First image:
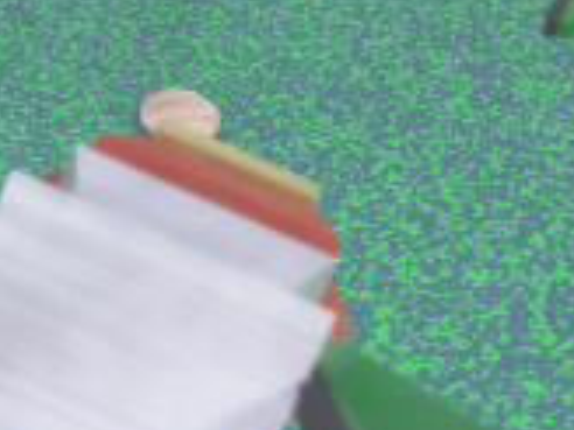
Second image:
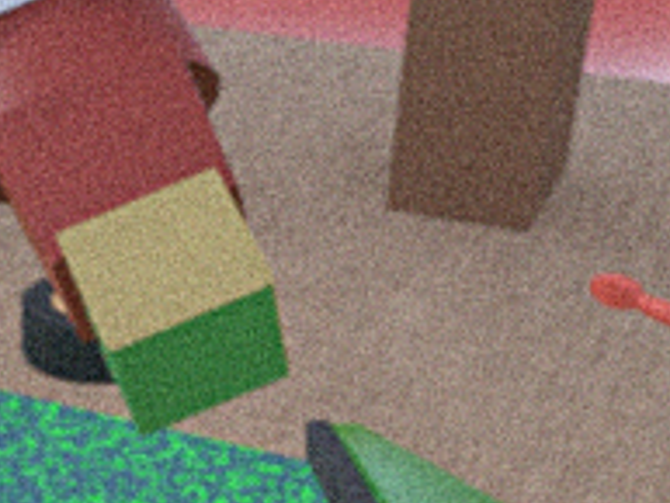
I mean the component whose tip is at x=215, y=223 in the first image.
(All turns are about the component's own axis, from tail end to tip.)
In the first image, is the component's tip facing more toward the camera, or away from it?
Away

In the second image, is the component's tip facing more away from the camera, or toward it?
Toward

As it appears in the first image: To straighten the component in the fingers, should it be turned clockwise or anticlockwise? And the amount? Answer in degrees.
Anticlockwise, 23.1°

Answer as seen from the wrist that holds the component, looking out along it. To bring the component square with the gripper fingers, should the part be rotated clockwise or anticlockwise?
Anticlockwise
